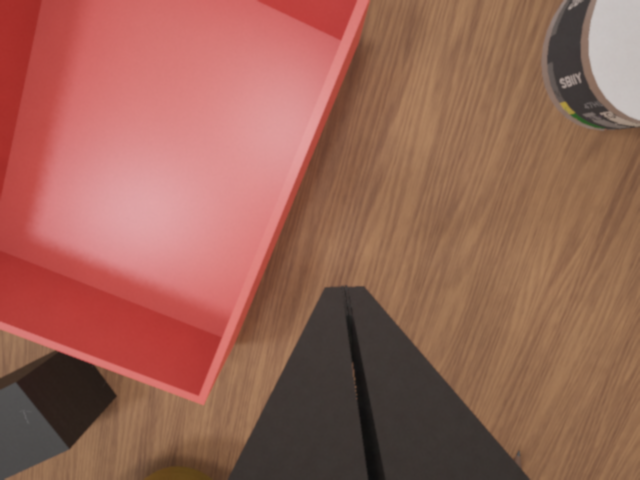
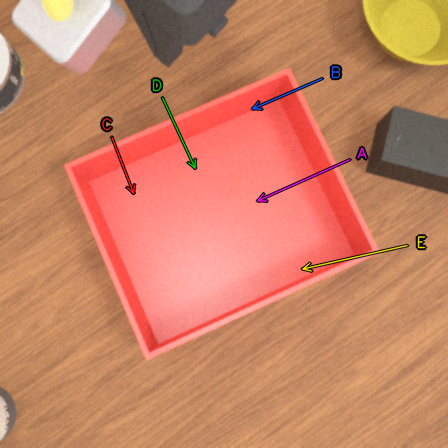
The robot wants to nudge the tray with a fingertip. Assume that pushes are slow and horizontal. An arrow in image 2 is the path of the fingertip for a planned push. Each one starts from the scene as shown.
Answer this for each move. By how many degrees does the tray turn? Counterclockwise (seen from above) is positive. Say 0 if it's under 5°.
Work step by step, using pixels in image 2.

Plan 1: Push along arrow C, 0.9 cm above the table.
Center of mass: [220, 215]
Path: [111, 137] to [133, 193]
Looking along the push, its line passes 6.7 cm right of the center of mass.
Pushing on the right turns it counterclockwise.
Answer: 15

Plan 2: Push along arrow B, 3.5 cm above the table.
Center of mass: [220, 215]
Path: [322, 78] to [252, 108]
Looking along the push, its line passes 7.3 cm right of the center of mass.
Pushing on the right turns it counterclockwise.
Answer: 13
